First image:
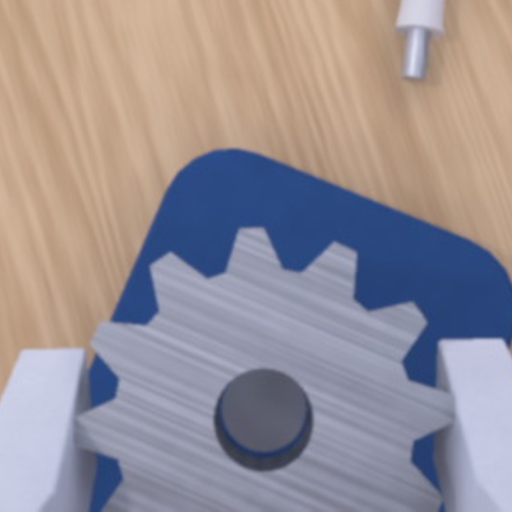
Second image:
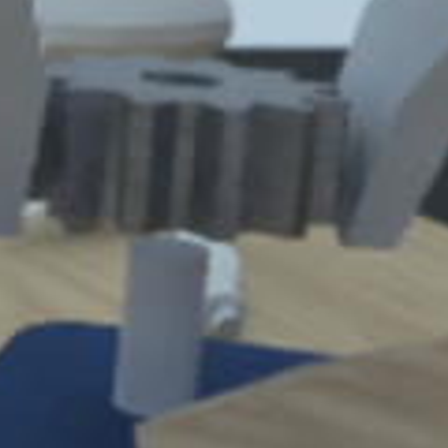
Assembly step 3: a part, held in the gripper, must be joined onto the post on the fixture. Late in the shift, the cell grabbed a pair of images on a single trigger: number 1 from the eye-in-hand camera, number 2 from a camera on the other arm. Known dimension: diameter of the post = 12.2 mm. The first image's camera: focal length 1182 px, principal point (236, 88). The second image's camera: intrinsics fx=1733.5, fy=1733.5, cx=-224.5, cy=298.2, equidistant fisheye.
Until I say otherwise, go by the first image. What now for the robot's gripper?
It's lined up and straight, so push it straight on.
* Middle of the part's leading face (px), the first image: (263, 411)
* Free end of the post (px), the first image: (263, 407)
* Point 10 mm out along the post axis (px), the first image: (263, 412)
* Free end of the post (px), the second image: (168, 247)
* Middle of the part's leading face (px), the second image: (172, 200)
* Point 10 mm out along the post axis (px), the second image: (174, 180)
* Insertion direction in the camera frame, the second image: [-0.02, 0.96, 0.29]
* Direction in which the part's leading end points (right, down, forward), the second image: [-0.03, 0.96, 0.28]
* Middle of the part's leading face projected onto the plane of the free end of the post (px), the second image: (168, 247)
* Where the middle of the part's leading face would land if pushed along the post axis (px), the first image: (263, 408)
